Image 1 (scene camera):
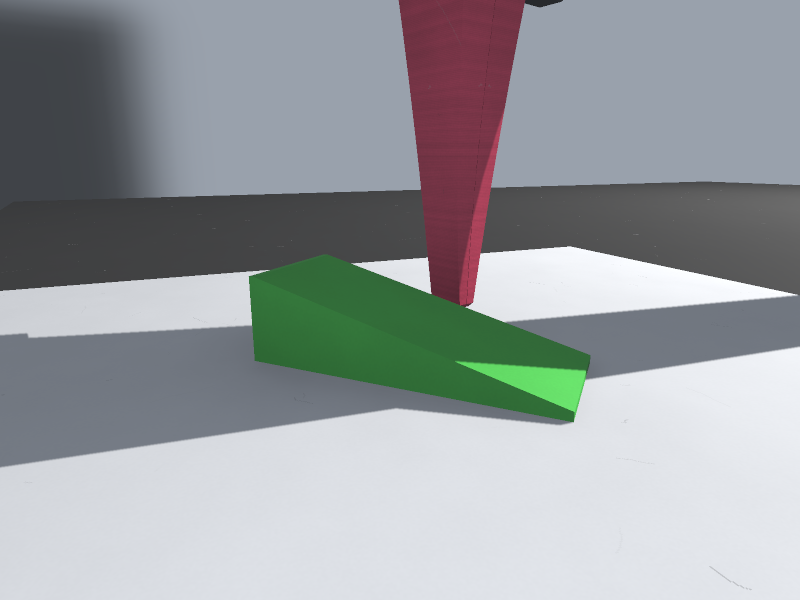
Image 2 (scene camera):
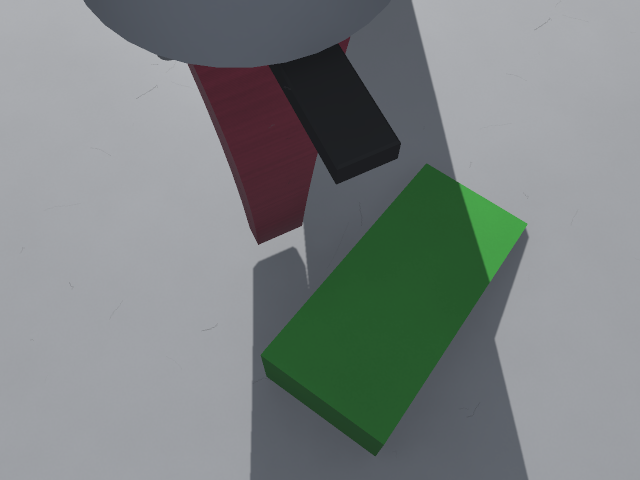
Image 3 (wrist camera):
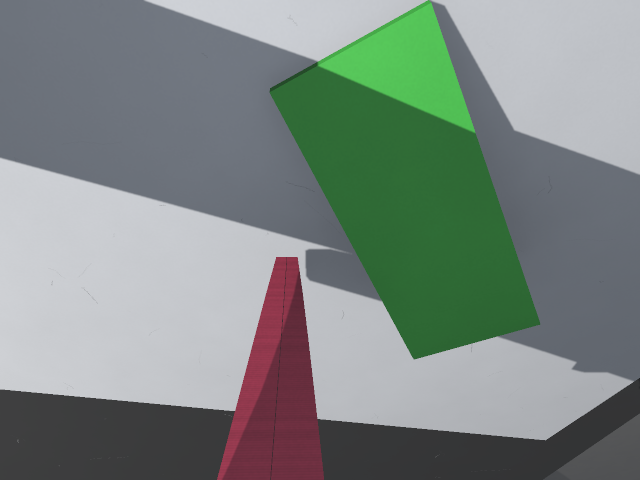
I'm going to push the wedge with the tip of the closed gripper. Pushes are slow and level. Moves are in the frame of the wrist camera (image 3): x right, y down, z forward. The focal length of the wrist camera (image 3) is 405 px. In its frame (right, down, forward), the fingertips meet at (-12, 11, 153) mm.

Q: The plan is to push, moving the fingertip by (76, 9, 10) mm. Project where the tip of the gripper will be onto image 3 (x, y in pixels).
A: (478, 291)

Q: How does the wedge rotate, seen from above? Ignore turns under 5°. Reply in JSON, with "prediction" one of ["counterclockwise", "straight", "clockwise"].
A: {"prediction": "counterclockwise"}

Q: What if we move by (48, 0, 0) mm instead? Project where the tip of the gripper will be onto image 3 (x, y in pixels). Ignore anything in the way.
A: (415, 270)

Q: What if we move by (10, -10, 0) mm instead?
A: (314, 243)

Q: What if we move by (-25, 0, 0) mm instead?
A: (222, 270)
